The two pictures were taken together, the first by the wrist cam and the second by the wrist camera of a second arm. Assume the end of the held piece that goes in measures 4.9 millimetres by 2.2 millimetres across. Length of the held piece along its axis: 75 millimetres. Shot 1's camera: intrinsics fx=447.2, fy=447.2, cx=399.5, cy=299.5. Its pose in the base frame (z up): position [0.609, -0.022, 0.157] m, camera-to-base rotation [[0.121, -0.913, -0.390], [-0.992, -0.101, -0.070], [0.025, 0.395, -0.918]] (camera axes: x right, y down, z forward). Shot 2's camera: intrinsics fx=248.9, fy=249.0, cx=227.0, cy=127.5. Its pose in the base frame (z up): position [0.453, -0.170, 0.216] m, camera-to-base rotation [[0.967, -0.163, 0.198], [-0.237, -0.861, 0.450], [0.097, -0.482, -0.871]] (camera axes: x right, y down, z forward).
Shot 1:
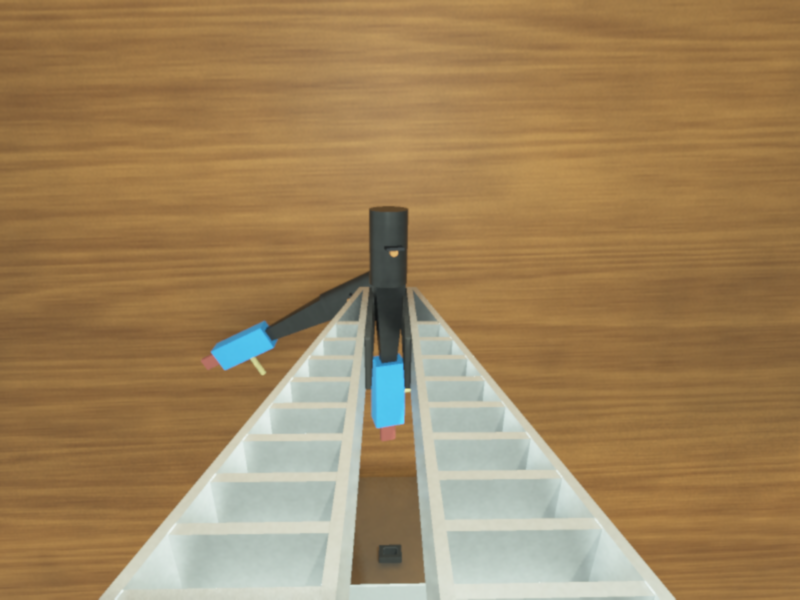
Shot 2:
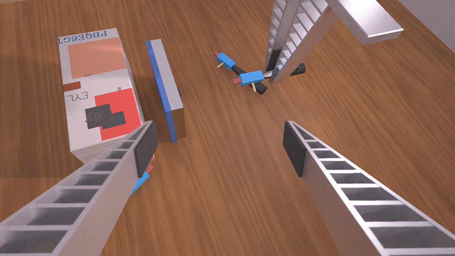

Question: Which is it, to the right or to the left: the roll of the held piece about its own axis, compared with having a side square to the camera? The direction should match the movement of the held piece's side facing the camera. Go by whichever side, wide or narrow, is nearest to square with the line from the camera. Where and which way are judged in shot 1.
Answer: right

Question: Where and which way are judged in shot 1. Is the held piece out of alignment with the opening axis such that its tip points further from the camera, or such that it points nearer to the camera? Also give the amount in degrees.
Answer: 2.5° nearer

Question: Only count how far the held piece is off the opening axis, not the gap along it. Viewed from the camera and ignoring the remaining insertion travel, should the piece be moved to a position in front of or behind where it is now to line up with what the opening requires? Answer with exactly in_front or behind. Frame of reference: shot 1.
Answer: in_front

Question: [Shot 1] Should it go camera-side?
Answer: Yes.

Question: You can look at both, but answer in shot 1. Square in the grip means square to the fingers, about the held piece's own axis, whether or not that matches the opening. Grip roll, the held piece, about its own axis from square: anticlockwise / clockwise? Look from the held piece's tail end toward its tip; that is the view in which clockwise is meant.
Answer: anticlockwise

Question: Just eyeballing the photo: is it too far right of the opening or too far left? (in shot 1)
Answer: It's too far left.

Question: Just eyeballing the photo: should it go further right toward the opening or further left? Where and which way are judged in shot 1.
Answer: It should go further right.

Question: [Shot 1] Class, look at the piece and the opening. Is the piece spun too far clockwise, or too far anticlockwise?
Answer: anticlockwise

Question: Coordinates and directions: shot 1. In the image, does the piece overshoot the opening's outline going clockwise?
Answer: No.
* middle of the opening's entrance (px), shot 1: (390, 551)
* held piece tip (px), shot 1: (387, 438)
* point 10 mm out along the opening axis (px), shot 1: (390, 531)
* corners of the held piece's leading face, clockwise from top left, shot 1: (379, 437), (393, 435), (395, 439), (381, 441)
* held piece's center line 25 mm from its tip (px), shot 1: (387, 371)
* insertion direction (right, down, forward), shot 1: [-0.01, 0.92, 0.40]
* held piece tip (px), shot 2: (233, 81)
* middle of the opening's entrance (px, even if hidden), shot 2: (180, 92)
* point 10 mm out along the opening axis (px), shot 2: (191, 89)
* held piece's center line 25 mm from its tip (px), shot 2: (257, 76)
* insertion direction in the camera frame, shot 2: [-0.93, 0.26, -0.25]
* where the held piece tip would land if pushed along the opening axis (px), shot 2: (179, 93)
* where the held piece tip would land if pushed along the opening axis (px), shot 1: (387, 543)

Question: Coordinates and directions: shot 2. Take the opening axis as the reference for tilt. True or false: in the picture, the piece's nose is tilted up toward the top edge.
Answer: True

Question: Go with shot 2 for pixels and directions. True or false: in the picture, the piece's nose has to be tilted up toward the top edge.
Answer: False
